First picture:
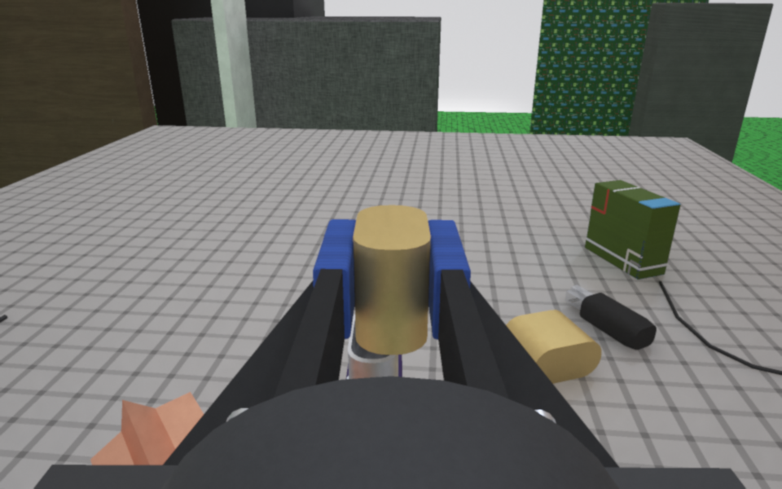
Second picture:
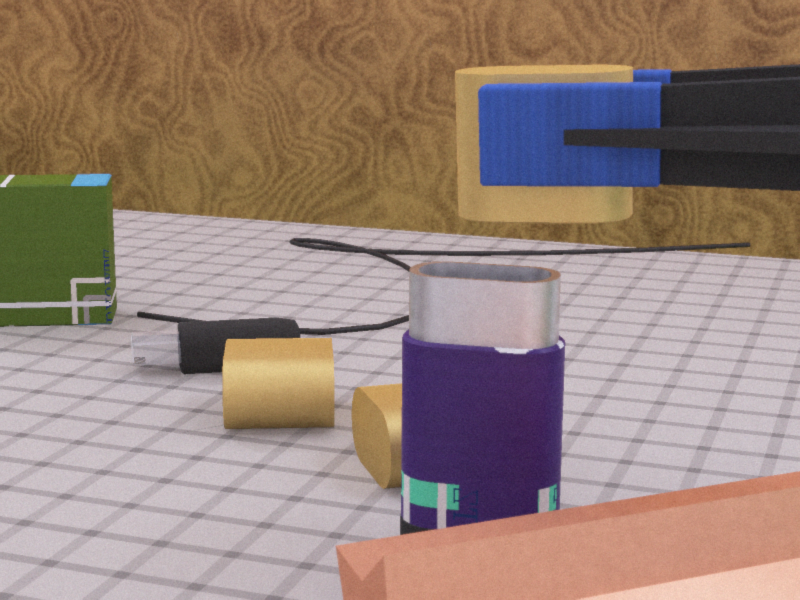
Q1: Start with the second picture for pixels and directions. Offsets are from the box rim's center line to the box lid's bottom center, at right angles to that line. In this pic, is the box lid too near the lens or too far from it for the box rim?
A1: Too far

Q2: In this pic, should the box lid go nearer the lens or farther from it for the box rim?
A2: Nearer

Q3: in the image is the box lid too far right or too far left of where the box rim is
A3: too far right

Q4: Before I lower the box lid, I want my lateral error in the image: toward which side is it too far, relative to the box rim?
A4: The right.

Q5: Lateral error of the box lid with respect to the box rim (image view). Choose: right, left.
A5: Right

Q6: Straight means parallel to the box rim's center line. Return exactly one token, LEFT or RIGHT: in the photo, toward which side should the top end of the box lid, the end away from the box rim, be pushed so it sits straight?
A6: RIGHT
